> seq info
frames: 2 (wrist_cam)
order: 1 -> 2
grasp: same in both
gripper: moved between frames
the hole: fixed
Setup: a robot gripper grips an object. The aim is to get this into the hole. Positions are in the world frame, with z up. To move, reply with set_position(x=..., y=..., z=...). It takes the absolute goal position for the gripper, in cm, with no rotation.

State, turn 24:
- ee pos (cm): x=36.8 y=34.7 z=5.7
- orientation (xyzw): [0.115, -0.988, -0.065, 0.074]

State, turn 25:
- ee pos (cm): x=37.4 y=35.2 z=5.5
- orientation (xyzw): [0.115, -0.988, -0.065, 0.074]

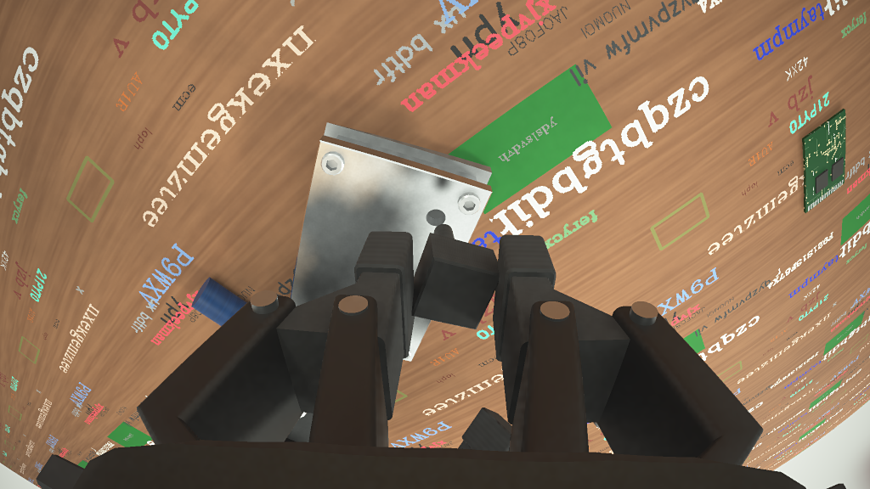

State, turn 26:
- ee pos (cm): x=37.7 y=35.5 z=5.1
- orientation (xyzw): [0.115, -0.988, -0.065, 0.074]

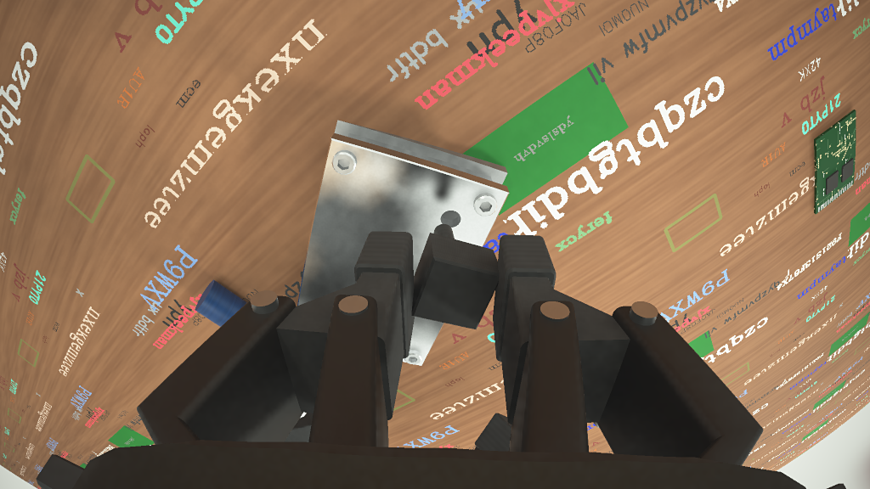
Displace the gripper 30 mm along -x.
set_position(x=34.7, y=35.5, z=5.1)
